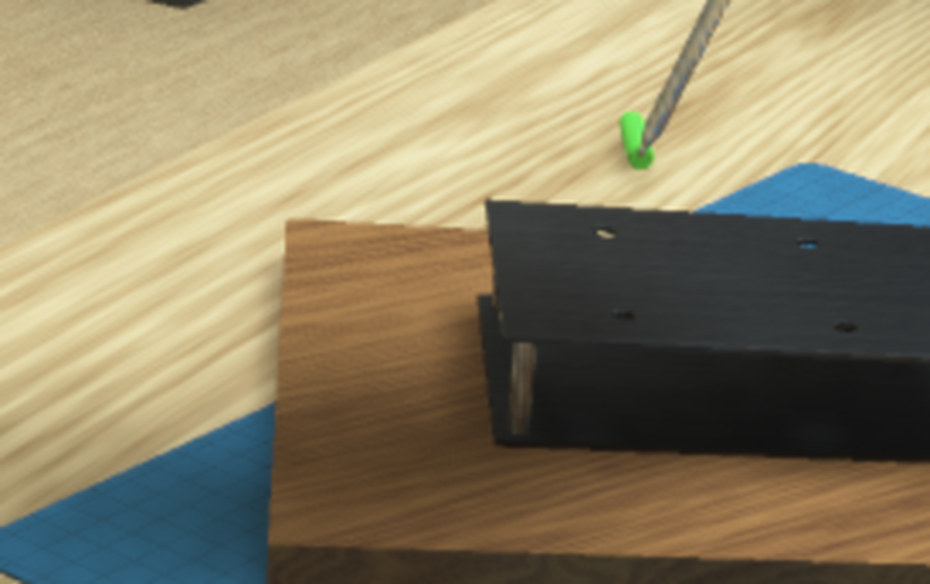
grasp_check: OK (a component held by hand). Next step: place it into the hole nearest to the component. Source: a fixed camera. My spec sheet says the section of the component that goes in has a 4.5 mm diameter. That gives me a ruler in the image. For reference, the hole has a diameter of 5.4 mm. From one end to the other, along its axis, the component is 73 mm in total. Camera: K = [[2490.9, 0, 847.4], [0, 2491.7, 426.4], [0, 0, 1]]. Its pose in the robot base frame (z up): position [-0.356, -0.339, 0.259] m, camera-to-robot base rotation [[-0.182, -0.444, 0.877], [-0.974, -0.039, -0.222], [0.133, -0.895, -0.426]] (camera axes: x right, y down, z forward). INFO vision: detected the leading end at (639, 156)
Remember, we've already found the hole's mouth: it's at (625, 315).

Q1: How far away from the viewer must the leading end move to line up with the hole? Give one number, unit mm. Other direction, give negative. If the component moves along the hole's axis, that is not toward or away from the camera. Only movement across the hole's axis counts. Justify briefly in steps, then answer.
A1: Leading end at (639, 156), hole at (625, 315)
Gap along the axis ≈ 35.4 mm
Pushed straight in, it lands at (624, 304)
Its miss has a component of 10.8 px away from the viewer
Scale that way ≈ 1.75 px/mm
Offset = 10.8 / 1.75 = 6.2 mm
So: -6.2

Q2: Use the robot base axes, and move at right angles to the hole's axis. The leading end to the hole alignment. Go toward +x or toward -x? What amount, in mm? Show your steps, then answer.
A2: Move to the right ≈ 0.6 mm, along [-0.14, -0.99, 0.00]
Move away from the viewer ≈ -6.2 mm, along [0.99, -0.14, 0.00]
x: 0.6 × -0.14 + -6.2 × 0.99 = -6.2 mm
So: -x, 6.2 mm

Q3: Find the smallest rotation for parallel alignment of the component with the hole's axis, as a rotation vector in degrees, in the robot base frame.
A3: [-20, 1, 0]

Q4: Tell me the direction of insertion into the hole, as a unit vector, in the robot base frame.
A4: [0.00, 0.00, -1.00]

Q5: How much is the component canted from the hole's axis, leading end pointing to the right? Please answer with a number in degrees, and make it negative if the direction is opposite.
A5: -20

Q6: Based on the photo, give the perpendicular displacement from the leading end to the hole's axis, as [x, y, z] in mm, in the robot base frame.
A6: [-6.2, 0.3, 0.0]

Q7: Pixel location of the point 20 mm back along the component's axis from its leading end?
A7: (679, 77)

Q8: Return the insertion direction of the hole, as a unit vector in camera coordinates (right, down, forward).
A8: [-0.13, 0.89, 0.43]

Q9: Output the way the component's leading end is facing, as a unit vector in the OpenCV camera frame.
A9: [-0.46, 0.82, 0.34]

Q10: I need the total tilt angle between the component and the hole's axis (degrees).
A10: 20°
